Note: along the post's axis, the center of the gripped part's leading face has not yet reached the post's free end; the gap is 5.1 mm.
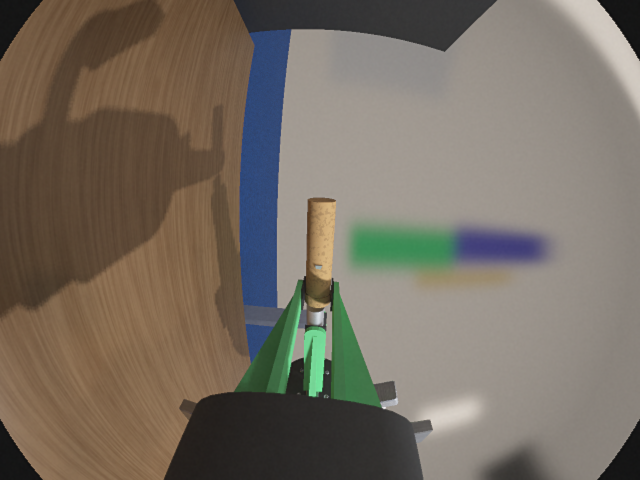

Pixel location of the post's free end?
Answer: (315, 306)

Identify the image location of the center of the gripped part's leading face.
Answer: (317, 300)

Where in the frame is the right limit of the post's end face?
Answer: (324, 306)

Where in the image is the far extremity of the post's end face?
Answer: (315, 300)

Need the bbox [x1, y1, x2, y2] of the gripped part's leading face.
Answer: [304, 293, 330, 308]

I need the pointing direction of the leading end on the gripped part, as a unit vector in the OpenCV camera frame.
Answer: [-0.04, 0.94, 0.35]

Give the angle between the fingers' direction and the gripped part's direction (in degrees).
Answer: 90

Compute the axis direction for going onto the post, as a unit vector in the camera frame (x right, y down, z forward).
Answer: [-0.04, 0.89, 0.46]

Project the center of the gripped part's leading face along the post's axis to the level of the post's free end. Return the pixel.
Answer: (317, 305)

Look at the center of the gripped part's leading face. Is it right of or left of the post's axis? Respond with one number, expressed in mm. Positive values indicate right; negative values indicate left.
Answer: 1.5

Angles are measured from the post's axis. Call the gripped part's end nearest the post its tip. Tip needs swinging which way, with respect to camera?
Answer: Away from the camera.

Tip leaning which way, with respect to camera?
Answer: Toward the camera.

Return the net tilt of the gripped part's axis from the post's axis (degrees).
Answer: 7
